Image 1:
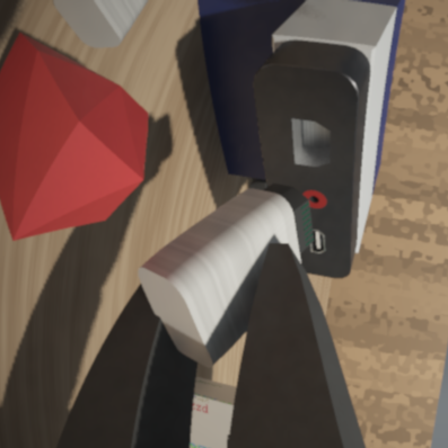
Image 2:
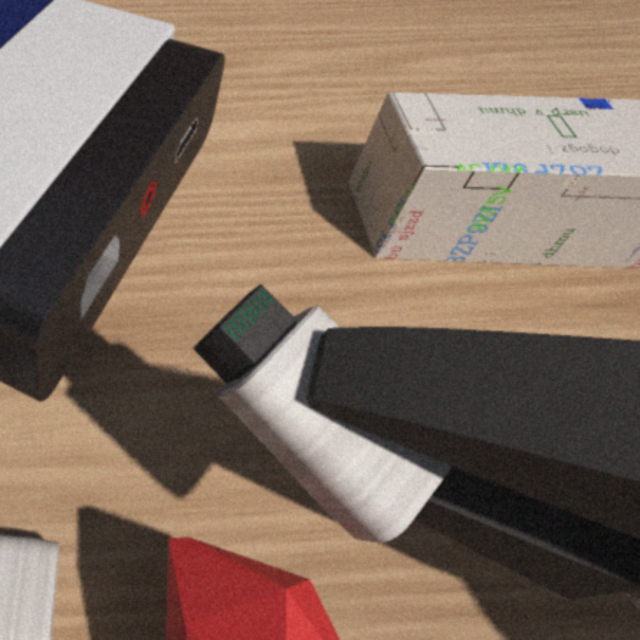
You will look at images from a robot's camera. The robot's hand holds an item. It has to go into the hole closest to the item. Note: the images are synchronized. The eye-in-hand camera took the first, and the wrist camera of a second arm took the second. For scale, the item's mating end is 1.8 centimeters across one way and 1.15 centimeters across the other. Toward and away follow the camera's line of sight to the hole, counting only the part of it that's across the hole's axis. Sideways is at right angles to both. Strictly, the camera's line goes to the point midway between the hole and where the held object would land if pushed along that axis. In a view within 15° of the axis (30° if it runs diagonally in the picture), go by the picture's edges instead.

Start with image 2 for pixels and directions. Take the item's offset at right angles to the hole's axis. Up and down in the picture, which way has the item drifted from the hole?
Up
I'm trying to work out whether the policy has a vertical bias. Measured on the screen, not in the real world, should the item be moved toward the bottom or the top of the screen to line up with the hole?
Bottom
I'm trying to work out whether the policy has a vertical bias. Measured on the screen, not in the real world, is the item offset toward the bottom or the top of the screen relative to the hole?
Top
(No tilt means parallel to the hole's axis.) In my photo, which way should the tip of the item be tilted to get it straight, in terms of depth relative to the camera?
Away from the camera
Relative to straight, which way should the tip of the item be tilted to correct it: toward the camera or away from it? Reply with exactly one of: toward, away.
away
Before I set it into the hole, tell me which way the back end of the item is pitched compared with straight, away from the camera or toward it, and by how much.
Away from the camera by 6.5°
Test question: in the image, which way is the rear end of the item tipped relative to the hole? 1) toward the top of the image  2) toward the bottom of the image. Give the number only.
2
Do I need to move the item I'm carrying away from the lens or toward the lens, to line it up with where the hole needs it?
I need to move it away from the lens.
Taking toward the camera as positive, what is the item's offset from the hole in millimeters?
2 mm
